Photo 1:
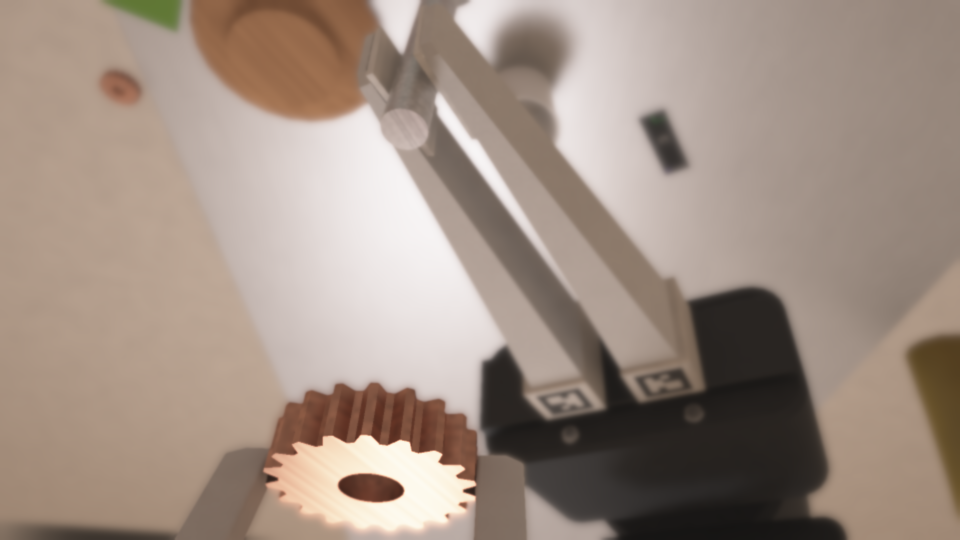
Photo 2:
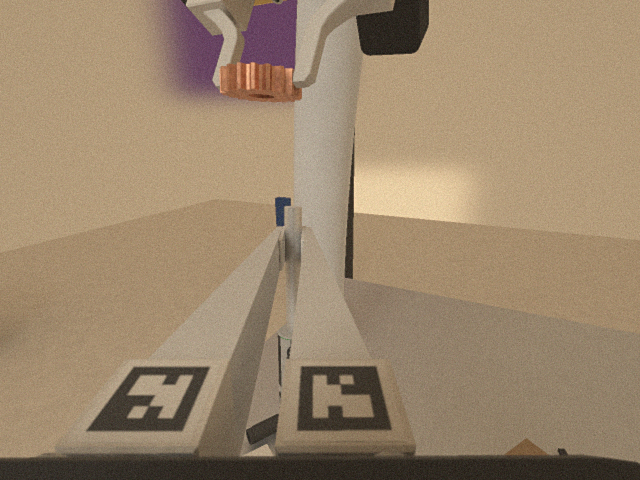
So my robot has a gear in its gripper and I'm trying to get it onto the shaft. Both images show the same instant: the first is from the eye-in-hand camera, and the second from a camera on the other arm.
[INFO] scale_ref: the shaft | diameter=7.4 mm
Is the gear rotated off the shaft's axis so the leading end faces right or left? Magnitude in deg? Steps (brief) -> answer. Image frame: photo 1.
Leading end at [378, 437]
10 mm back along its center line: [367, 510]
If it were straight, that would be at [363, 510]
The difference has a component of 4.1 px right
At about 8.14 px/mm, that's 4.1 / 8.14 = 0.5 mm
Its rear end leans asin(0.5 / 10) = 3° that way, so its leading end points left
So: Left, 3°
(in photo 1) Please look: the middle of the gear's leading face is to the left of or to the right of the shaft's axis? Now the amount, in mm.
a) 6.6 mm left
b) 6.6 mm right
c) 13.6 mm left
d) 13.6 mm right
b
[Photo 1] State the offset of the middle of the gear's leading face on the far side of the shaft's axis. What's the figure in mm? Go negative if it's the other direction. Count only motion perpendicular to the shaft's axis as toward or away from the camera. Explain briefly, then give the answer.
Photo 1: leading end at [378, 437], shaft at [403, 129]
Photo 2: leading end at [261, 96], shaft at [293, 206]
Let g be the gap along the axis, d the offset away from photo 1's camera, and s the offset to the right in photo 1
s ≈ 6.6 mm
In photo 1 it looks 39.8 mm out along the axis: 0.59 g + 0.8 d - 0.04 s = 39.8
In photo 2 it looks 36.7 mm out along the axis: 0.99 g - 0.08 d - 0.08 s = 36.7
Solving: g = 39.3 mm, d = 21.1 mm
So: 21.1
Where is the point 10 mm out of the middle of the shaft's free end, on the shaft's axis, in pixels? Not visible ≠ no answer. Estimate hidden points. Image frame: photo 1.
[392, 171]
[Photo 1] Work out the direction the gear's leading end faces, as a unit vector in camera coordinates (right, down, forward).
[0.03, -0.73, 0.68]
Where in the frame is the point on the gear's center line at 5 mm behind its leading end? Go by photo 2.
[261, 80]
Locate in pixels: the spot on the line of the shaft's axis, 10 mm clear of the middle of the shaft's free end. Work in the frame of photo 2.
[292, 182]
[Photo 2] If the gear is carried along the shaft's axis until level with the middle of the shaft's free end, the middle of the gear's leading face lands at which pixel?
[265, 213]
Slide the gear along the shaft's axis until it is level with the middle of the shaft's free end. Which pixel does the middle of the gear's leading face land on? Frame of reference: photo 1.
[421, 236]
